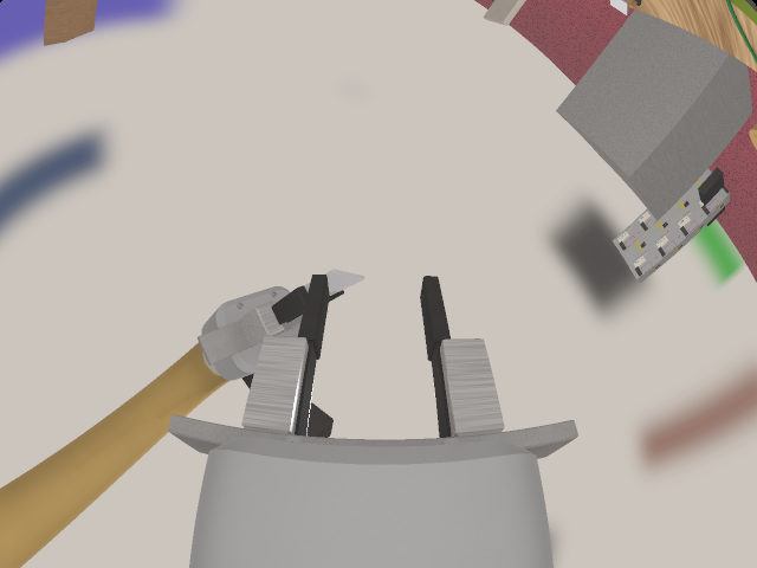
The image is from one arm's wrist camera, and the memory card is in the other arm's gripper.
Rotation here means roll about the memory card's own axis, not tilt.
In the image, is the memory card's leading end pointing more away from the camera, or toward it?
Toward

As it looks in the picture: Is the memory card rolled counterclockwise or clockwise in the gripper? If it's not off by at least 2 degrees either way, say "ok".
Clockwise

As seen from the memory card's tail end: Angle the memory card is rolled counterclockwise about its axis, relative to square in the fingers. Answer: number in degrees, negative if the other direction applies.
22

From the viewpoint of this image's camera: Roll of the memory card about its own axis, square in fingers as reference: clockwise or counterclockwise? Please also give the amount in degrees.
22 degrees clockwise
